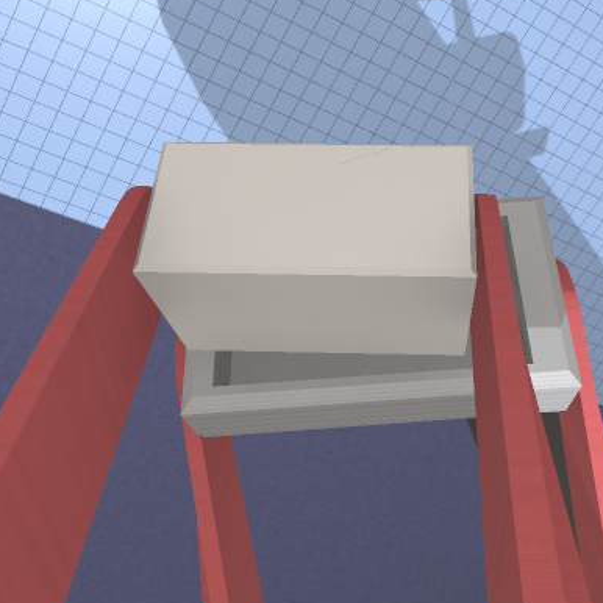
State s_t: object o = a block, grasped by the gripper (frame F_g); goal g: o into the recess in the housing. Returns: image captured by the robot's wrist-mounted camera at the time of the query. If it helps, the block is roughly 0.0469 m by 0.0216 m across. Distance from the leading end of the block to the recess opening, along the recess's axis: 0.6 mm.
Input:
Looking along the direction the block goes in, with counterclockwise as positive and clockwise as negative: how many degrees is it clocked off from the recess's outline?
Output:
-6°

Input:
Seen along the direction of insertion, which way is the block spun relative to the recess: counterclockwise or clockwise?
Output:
It's spun clockwise.

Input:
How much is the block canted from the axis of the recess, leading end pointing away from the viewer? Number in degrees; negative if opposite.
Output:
0

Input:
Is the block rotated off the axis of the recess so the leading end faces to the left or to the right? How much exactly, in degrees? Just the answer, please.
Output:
right, 1 deg

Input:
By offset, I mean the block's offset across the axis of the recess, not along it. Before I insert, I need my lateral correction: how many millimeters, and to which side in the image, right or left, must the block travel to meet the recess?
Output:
6.9 mm, right

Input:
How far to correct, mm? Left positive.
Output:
-6.9 mm
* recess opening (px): (369, 295)
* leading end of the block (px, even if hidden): (330, 295)
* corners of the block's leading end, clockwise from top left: (213, 243), (457, 246), (459, 352), (195, 347)
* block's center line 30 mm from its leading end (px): (312, 212)
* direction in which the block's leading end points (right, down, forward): [0.02, 0.56, 0.83]
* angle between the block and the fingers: 70 deg
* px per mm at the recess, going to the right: 5.6
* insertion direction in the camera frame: [0.00, 0.56, 0.83]
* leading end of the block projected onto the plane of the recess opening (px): (331, 296)
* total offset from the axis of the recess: 6.9 mm
